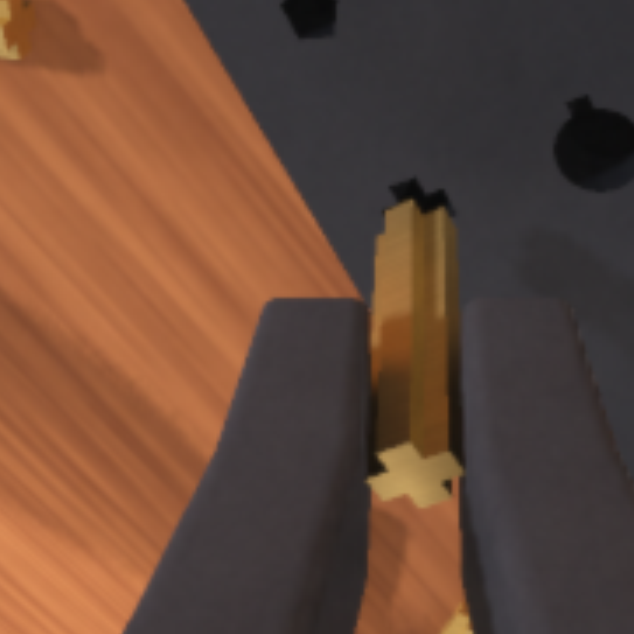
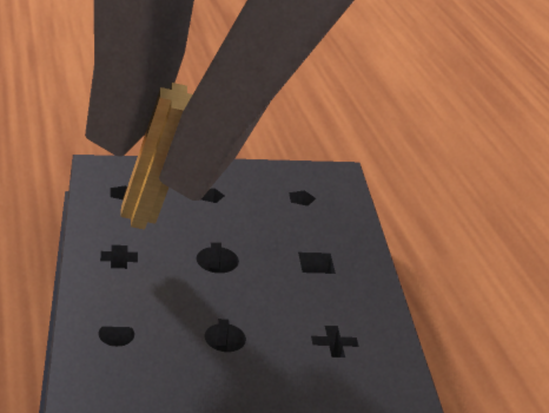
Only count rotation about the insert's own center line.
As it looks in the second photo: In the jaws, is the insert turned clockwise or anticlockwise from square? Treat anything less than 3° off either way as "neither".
anticlockwise
